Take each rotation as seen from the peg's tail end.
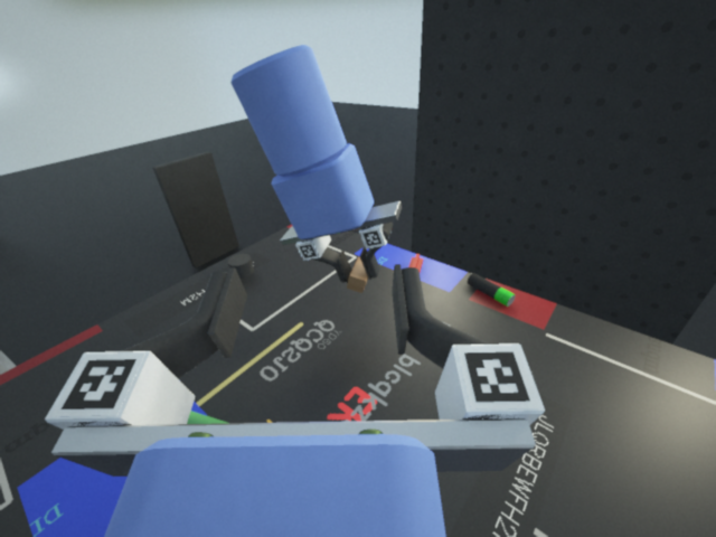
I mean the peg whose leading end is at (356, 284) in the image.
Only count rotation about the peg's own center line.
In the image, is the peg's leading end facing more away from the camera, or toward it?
toward

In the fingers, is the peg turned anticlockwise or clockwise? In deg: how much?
32° anticlockwise
